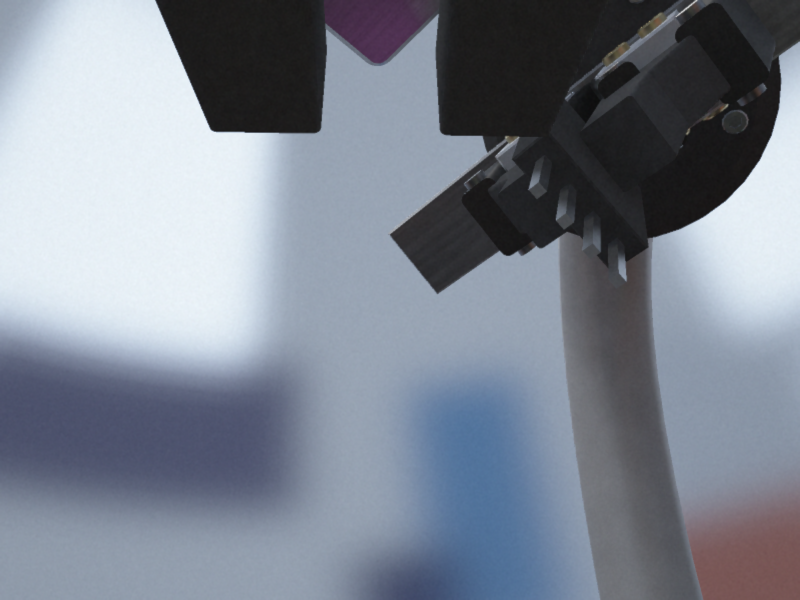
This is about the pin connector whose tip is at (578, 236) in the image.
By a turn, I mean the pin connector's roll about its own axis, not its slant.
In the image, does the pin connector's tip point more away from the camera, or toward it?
Toward

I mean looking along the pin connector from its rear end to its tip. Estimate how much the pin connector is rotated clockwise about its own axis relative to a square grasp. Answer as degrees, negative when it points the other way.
1

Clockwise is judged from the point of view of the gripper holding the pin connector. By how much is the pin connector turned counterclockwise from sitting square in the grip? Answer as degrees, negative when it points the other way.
-1

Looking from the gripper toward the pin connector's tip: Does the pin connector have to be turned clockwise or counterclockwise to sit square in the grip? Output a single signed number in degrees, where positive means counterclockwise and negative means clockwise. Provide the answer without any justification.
1
